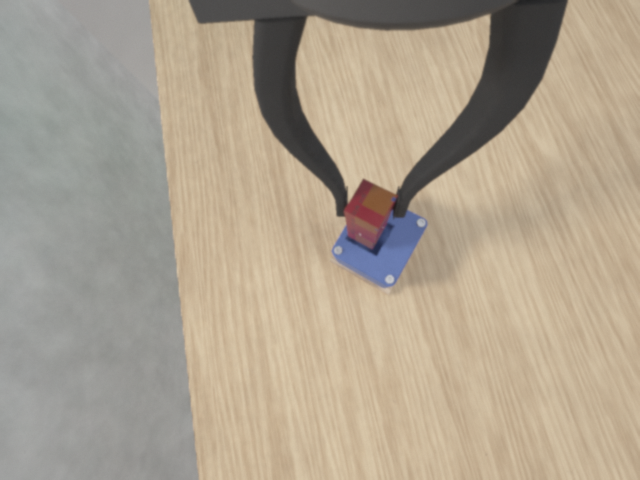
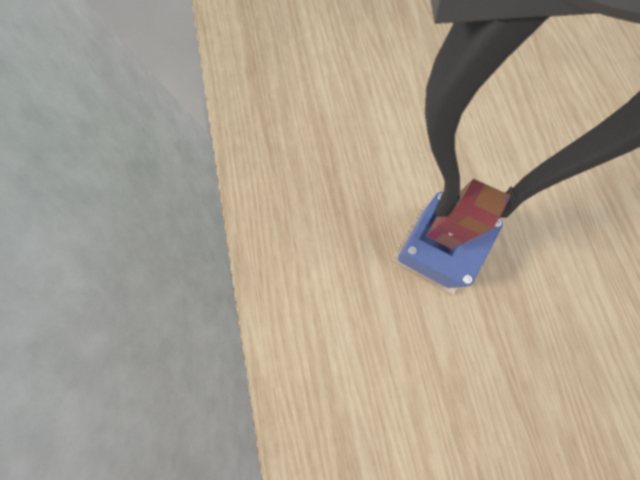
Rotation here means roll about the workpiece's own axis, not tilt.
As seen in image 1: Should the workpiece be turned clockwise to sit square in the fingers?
No
